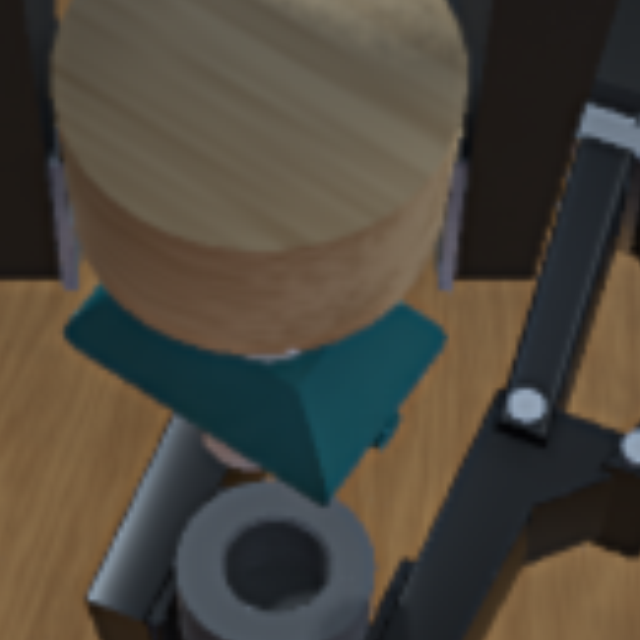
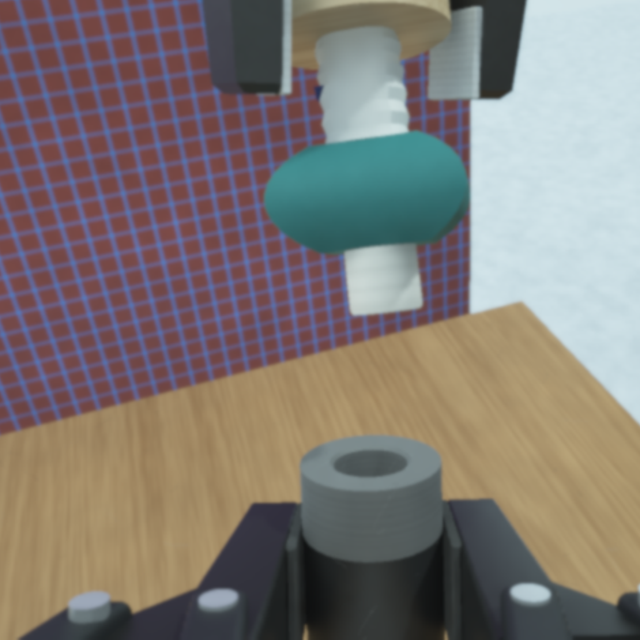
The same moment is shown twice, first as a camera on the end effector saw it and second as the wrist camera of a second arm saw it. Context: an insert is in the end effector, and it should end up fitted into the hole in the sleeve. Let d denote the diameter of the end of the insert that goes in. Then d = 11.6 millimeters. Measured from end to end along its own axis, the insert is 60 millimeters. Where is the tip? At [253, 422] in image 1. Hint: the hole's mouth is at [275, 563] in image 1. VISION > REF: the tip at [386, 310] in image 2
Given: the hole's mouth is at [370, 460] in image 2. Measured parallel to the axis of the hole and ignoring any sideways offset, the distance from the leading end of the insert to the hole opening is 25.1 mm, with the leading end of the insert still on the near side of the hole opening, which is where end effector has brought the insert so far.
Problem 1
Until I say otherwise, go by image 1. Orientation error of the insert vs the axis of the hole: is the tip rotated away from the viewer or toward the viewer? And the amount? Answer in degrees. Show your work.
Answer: If it were straight, the insert would be seen about 35° from end-on
It's seen about 26° from end-on
Its tail end leans 35 - 26 = 9° toward the viewer, so its tip points away from the viewer
Final answer: 9° away

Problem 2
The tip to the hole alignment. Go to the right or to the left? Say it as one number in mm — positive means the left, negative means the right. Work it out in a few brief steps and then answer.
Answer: Tip at [253, 422], hole at [275, 563]
Gap along the axis ≈ 25.1 mm
Pushed straight in, it lands at [253, 546]
Its miss has a component of 22.7 px to the left
Scale that way ≈ 8.56 px/mm
Offset = 22.7 / 8.56 = 2.7 mm
Final answer: -2.7

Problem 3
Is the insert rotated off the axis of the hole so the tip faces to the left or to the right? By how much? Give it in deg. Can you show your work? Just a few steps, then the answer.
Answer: Tip at [253, 422]
50 mm back along its center line: [258, 148]
If it were straight, that would be at [254, 65]
The difference has a component of 5.2 px to the right
At about 12.46 px/mm, that's 5.2 / 12.46 = 0.4 mm
Its tail end leans asin(0.4 / 50) = 0° that way
Final answer: 0°

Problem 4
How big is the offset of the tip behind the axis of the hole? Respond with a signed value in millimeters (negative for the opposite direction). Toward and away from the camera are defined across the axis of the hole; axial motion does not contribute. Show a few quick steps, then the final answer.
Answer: Image 1: tip at [253, 422], hole at [275, 563]
Image 2: tip at [386, 310], hole at [370, 460]
Let g be the gap along the axis, d the offset away from image 1's camera, and s the offset to the right in image 1
s ≈ -2.7 mm
In image 1 it looks 14.8 mm out along the axis: 0.51 g + 0.86 d + 0.01 s = 14.8
In image 2 it looks 22.9 mm out along the axis: 0.93 g - 0.34 d - 0.15 s = 22.9
Solving: g = 25.1 mm, d = 2.4 mm
Final answer: 2.4
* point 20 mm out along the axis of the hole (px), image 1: [278, 467]
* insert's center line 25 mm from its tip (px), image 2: [369, 156]
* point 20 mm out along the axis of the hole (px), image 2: [366, 341]
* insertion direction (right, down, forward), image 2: [0.03, 0.99, 0.10]
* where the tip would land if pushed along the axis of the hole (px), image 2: [391, 462]
